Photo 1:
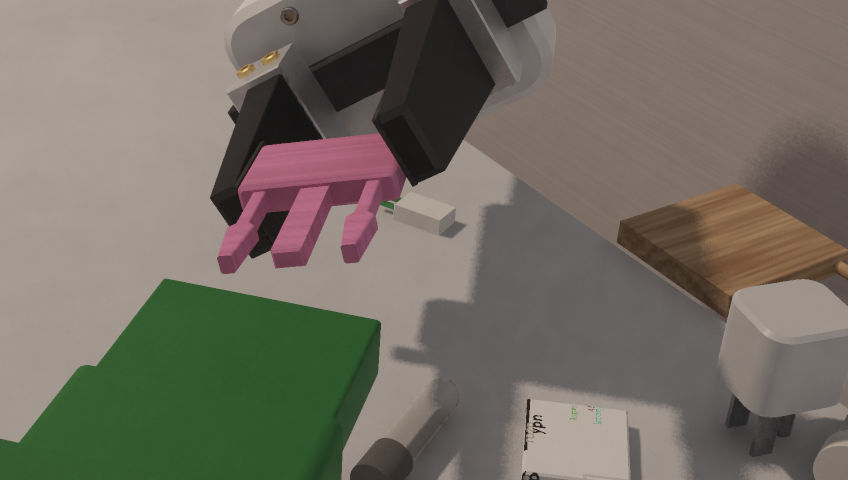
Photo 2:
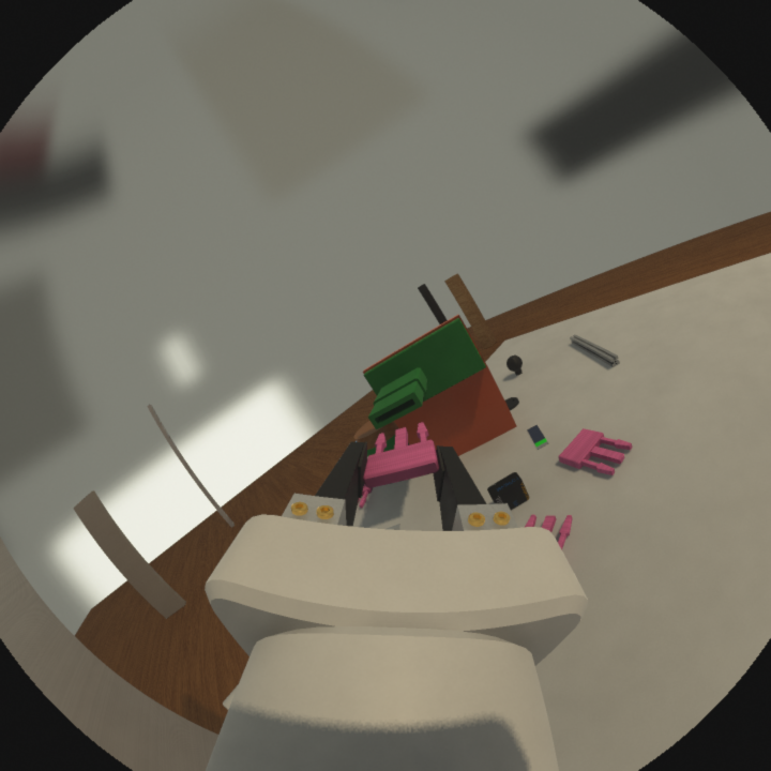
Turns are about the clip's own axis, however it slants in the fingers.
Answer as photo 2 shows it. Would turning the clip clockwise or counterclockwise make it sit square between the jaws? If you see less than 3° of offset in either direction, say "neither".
Clockwise

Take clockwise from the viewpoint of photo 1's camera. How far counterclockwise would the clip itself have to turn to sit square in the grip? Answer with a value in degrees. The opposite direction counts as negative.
+19.7

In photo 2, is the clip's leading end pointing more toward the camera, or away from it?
Away

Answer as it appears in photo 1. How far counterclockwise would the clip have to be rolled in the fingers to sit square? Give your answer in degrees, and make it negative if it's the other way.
+19.7

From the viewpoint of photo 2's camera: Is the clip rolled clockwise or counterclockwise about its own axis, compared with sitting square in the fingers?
Counterclockwise
